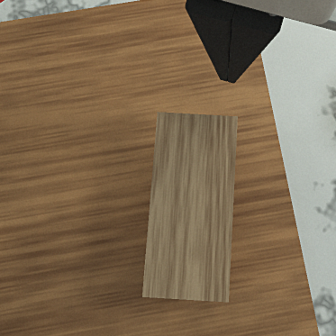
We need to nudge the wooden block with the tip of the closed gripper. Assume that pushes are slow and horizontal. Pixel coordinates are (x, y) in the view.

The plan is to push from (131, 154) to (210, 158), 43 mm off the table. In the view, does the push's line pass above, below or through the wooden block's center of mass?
Above it

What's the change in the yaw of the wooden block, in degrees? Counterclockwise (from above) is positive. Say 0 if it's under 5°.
-36
